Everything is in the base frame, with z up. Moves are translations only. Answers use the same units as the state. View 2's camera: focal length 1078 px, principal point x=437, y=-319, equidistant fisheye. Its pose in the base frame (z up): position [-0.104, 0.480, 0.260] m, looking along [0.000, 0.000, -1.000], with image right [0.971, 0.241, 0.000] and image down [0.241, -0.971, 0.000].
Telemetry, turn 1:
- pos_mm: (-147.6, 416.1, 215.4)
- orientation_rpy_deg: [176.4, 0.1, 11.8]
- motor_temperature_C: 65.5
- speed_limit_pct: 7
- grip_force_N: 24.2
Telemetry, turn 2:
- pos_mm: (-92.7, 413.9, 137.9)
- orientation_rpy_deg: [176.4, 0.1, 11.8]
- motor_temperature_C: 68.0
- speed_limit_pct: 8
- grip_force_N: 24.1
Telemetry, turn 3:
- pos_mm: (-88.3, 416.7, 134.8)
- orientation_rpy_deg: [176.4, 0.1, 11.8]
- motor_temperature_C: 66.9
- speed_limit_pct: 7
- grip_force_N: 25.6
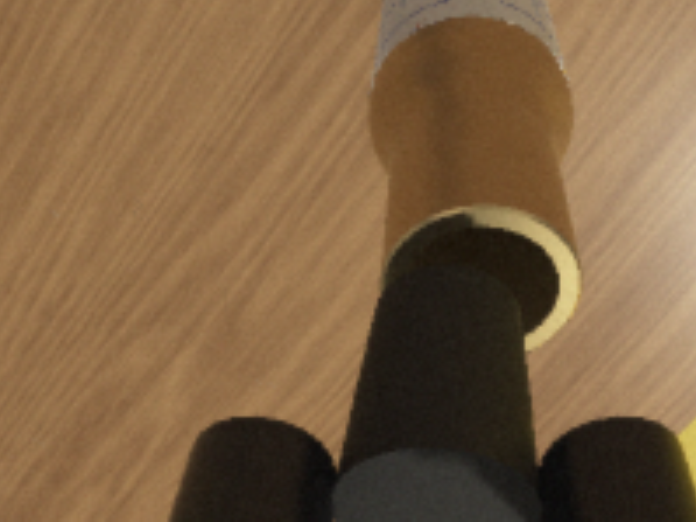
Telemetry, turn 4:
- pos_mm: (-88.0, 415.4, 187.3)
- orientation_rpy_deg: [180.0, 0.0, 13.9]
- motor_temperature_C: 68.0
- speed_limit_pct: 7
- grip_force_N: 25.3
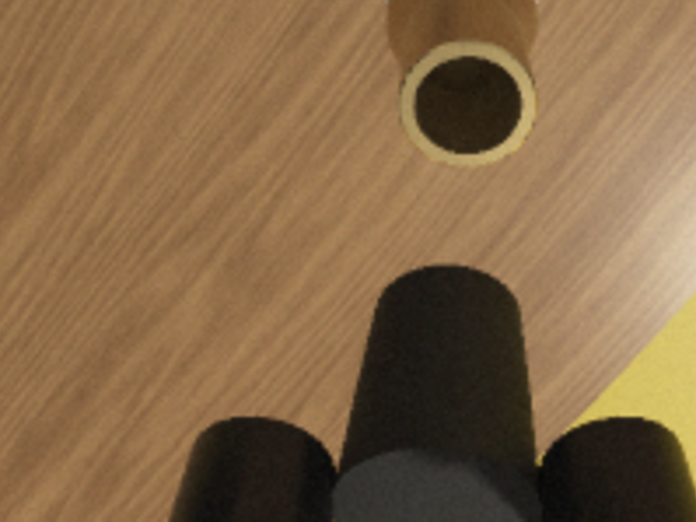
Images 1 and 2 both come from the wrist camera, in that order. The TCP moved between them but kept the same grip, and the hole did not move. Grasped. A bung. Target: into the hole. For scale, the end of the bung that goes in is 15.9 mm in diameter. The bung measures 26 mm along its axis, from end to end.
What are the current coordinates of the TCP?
(-88.0, 415.4, 187.3)

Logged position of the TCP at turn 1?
(-147.6, 416.1, 215.4)

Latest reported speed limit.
7%

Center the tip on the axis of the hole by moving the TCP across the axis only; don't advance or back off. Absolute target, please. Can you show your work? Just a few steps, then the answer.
Now at (-88.0, 415.4, 187.3)
Move by (3.4, 0.8, 0.0)
x: -88.0 + 3.4 = -84.6
y: 415.4 + 0.8 = 416.2
z: 187.3 + 0.0 = 187.3
=> (-84.6, 416.2, 187.3)
